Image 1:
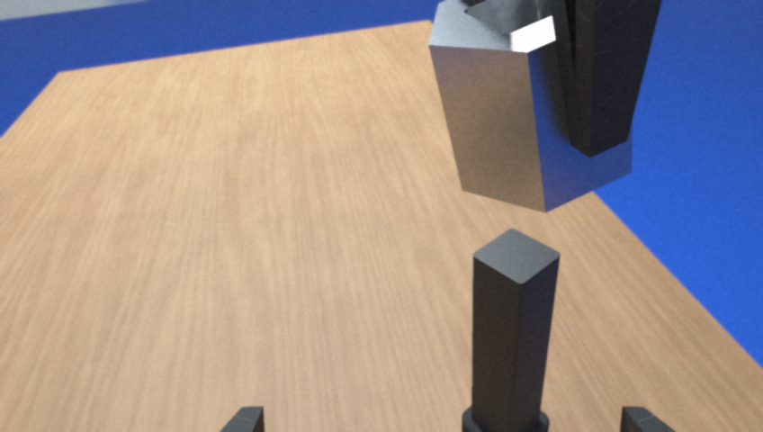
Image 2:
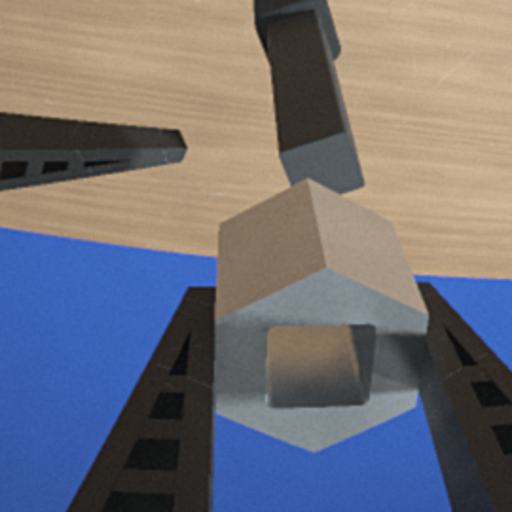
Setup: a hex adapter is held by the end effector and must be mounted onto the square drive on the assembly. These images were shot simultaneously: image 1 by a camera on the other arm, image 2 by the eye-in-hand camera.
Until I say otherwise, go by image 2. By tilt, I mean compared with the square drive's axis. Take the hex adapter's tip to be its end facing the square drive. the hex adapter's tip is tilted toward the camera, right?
no
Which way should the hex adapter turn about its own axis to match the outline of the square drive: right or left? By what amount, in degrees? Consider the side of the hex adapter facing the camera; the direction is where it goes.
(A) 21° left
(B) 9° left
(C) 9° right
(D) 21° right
A
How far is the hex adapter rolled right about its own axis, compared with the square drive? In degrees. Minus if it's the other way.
21
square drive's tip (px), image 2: [322, 170]
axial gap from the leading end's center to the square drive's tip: 25.0 mm
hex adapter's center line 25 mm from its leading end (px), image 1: [525, 8]
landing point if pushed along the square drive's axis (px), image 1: [531, 270]
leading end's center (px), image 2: [304, 265]
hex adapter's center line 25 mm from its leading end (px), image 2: [319, 365]
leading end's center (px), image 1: [541, 156]
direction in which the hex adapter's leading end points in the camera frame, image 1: [0.26, 0.74, 0.61]
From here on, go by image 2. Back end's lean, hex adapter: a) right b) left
a
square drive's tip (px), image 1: [516, 254]
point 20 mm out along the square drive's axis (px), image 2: [335, 242]
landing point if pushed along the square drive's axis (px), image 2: [292, 171]
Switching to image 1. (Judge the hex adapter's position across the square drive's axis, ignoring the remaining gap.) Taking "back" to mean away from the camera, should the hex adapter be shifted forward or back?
back
